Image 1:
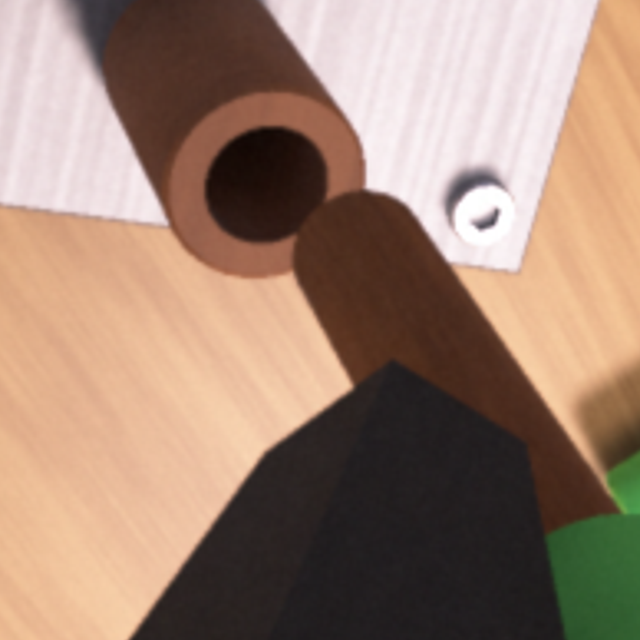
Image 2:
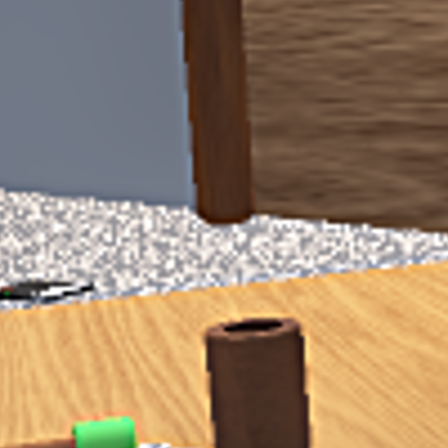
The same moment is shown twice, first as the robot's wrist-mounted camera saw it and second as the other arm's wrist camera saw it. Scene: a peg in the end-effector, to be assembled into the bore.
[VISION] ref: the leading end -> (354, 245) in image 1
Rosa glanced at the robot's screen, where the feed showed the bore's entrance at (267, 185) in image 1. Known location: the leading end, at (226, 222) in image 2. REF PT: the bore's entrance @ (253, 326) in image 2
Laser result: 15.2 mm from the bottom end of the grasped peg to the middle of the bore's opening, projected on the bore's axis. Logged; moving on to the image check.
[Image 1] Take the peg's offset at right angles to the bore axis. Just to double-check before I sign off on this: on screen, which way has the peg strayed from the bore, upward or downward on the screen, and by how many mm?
Upward, 2.1 mm
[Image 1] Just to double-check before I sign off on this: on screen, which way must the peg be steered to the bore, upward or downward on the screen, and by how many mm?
Downward, 2.1 mm
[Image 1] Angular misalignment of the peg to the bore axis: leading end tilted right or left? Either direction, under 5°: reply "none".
none
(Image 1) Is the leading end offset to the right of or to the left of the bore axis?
right
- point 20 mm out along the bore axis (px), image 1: (345, 316)
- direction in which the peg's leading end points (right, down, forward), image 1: [-0.30, -0.41, 0.86]
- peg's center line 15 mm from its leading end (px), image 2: (218, 113)
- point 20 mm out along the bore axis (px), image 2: (241, 185)
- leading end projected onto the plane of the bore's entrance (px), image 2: (235, 330)
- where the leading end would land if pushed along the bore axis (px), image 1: (293, 152)
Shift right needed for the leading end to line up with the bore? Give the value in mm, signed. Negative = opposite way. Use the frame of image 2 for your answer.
2.4
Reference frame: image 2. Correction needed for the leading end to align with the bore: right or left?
right
